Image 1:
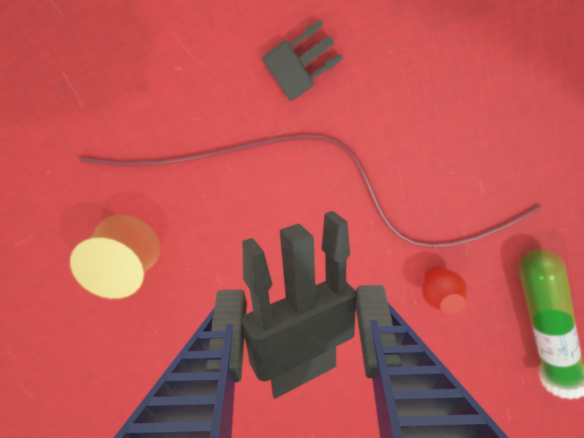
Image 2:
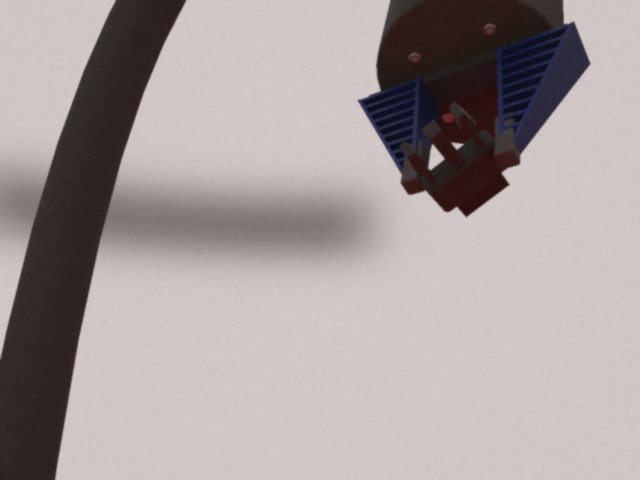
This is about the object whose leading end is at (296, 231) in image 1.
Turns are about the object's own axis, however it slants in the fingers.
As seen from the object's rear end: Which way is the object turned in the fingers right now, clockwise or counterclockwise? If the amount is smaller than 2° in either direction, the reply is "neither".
clockwise
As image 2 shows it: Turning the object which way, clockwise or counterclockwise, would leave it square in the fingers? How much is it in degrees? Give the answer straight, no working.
28° clockwise
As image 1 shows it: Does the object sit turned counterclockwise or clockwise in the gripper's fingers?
counterclockwise
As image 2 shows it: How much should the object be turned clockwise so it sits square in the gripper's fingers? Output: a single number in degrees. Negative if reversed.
+28
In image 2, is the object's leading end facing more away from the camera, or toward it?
toward
